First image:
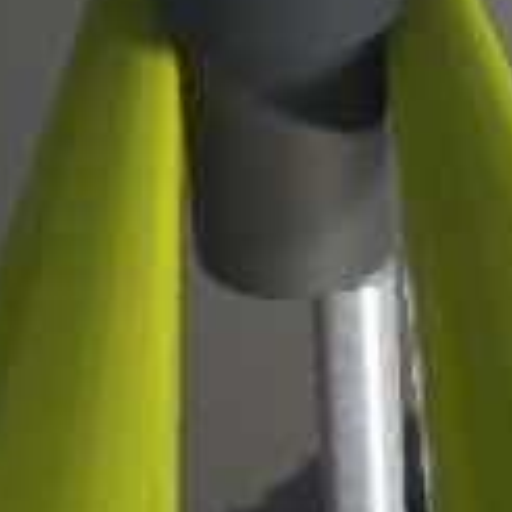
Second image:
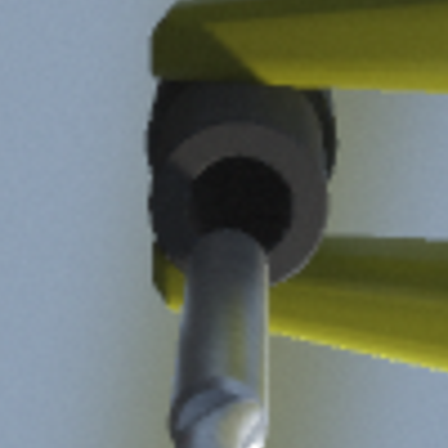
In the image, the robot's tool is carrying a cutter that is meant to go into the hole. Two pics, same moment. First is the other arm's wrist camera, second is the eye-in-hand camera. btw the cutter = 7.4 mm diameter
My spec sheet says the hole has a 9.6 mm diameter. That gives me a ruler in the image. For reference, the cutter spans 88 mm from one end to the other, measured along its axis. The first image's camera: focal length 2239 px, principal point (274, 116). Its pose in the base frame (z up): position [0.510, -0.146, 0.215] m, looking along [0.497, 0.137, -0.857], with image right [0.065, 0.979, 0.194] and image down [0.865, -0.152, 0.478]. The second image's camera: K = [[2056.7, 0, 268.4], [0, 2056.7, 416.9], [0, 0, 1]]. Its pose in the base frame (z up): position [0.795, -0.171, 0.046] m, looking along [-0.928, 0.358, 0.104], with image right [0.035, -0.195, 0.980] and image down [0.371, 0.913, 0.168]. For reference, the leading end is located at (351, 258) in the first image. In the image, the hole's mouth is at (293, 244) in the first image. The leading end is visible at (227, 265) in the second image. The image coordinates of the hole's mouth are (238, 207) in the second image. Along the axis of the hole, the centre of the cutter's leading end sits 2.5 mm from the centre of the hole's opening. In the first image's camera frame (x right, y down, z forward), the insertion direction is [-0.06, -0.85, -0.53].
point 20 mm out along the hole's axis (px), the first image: (305, 428)
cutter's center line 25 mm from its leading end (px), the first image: (363, 483)
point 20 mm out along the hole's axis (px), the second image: (235, 272)
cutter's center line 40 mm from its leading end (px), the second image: (217, 428)
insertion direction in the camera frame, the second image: [0.00, -0.37, 0.93]
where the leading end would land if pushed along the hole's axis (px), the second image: (228, 257)
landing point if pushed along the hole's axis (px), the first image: (350, 234)

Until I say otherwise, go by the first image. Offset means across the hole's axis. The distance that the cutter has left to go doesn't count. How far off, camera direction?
1 mm too far from the camera.

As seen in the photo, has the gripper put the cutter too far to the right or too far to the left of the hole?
It has put it too far to the right.
